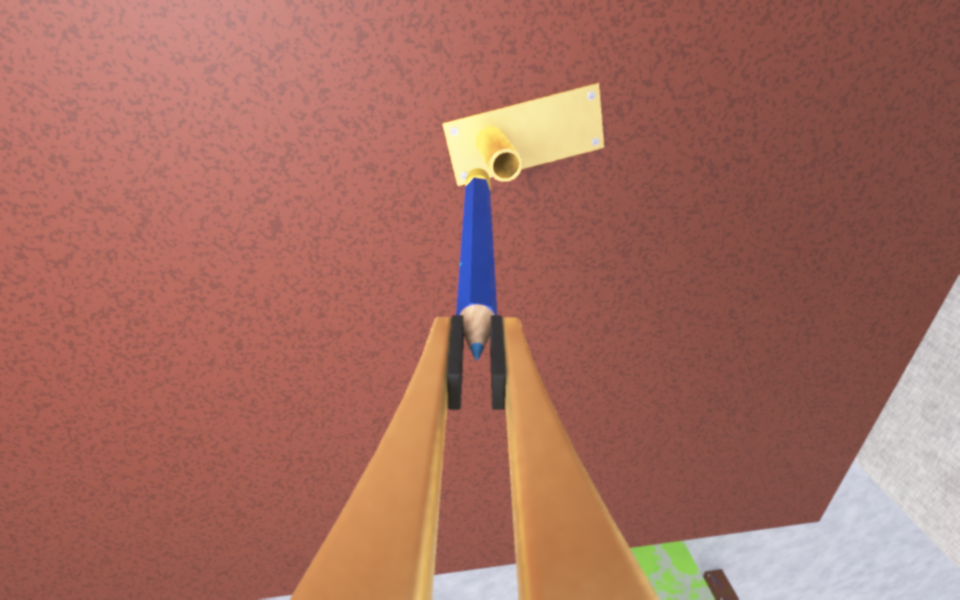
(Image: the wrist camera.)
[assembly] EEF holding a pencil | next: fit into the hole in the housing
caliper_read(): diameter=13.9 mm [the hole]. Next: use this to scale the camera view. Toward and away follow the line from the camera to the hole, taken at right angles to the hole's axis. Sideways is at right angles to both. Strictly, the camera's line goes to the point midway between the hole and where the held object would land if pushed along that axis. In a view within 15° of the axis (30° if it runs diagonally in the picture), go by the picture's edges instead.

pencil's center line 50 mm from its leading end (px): [477, 229]

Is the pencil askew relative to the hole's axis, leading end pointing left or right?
right

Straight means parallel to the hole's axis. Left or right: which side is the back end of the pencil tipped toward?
Left

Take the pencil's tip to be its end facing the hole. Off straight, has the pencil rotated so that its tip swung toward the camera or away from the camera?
Away from the camera
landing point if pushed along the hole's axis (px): [454, 129]
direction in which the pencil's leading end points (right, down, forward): [0.00, -0.49, 0.87]
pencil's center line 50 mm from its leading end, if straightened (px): [504, 235]

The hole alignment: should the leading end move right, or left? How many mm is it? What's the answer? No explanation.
right, 13.3 mm

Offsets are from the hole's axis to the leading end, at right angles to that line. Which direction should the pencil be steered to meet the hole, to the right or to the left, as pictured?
It should be steered to the right.
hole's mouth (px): [506, 165]

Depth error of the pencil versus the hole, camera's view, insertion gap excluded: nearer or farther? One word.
nearer

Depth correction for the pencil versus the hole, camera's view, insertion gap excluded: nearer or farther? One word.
farther
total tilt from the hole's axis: 10 deg
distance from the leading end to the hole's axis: 32.4 mm
